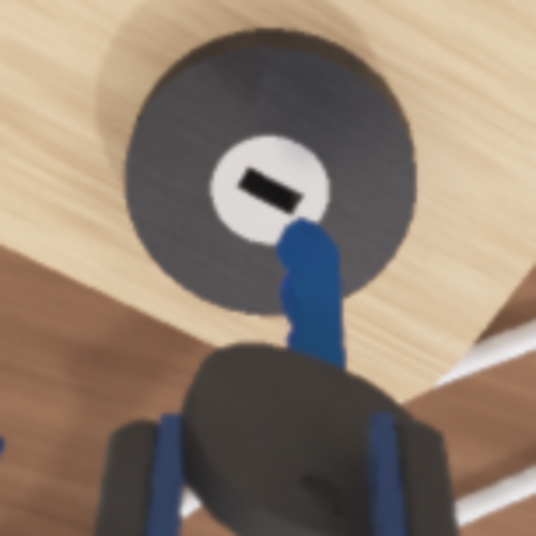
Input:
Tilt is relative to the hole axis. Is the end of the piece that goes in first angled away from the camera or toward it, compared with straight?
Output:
toward
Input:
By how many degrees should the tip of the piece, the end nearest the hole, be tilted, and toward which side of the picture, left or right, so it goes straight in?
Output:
2.3° to the right
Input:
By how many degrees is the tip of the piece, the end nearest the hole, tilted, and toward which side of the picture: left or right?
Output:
2.3° to the left
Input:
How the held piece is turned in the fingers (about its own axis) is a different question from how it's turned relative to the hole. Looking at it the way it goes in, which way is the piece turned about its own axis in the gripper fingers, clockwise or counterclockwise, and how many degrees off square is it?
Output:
24.1° clockwise
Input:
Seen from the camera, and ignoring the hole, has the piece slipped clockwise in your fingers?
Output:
Yes
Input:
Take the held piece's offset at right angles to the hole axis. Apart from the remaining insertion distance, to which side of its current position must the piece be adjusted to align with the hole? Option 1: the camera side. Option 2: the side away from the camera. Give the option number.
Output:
2
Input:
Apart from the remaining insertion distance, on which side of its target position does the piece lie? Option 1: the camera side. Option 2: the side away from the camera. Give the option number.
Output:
1
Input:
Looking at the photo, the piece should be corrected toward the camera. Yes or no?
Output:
No
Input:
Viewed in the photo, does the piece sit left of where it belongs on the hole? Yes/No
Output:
No
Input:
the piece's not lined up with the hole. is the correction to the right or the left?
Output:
to the left
